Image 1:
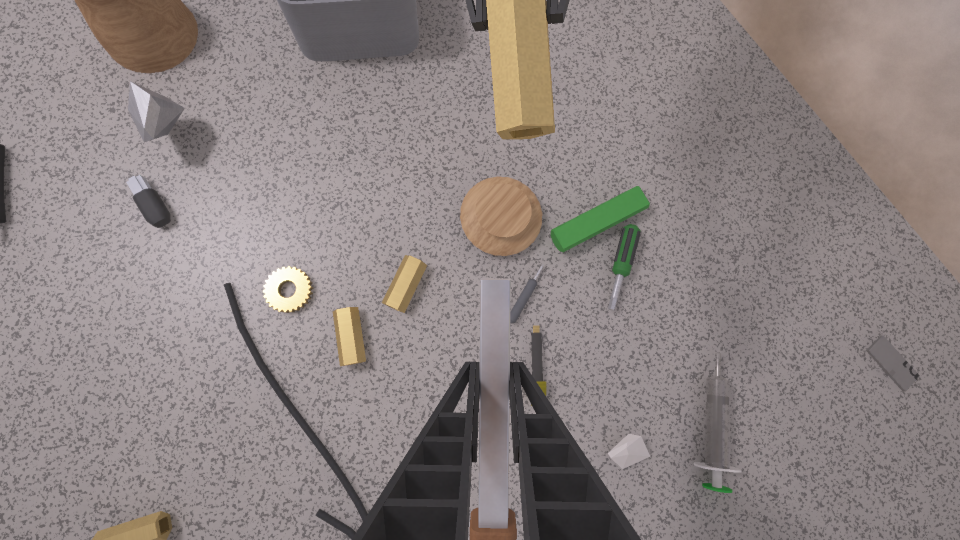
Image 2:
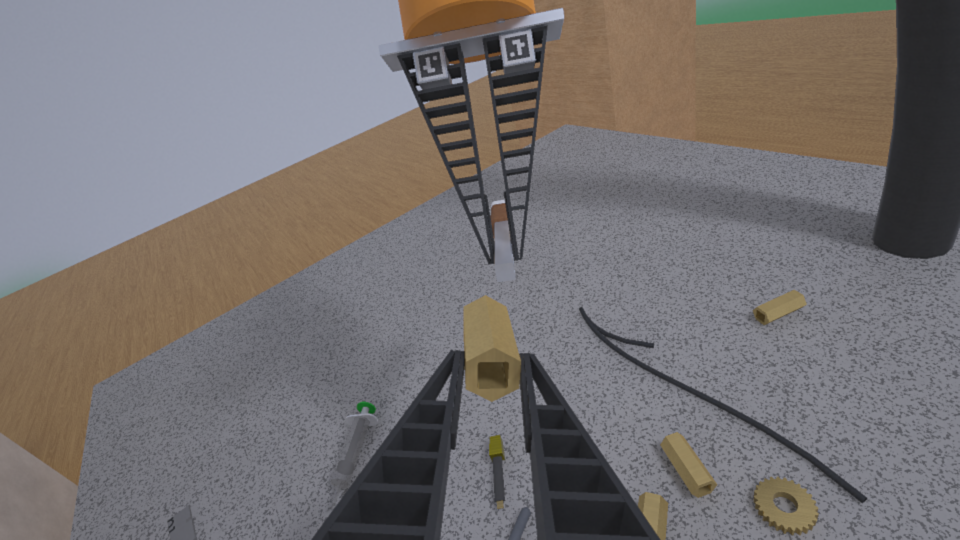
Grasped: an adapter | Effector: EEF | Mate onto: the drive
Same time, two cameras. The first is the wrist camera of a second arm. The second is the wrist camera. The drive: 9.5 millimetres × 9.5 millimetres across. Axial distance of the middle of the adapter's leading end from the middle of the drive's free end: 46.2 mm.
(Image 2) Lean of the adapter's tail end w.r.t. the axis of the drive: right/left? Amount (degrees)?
5° right
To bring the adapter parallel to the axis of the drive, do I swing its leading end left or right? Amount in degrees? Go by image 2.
5° right
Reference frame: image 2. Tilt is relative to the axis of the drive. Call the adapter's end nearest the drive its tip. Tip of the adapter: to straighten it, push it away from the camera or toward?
Toward
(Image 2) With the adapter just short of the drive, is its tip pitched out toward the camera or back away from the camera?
Back away from the camera
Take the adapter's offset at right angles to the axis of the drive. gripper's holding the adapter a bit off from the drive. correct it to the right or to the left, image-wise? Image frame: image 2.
to the right
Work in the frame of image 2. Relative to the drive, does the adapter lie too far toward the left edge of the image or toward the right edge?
It lies too far toward the left edge.
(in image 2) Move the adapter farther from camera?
No
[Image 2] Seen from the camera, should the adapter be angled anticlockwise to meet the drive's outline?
Yes
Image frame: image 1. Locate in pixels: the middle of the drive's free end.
[495, 279]
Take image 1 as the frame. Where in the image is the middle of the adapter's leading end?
[526, 132]
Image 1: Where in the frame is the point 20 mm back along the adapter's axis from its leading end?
[521, 67]
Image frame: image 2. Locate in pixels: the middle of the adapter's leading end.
[484, 317]
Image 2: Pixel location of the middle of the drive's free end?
[505, 272]
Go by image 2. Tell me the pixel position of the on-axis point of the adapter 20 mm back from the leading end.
[488, 341]
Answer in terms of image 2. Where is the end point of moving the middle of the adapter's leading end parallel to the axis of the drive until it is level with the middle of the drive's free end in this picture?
[486, 274]
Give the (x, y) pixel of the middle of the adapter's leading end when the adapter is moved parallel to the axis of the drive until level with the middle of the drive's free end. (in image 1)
[524, 279]
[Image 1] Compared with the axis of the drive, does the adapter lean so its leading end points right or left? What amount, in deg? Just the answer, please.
5° right
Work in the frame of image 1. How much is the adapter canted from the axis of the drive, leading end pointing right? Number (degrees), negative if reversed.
5
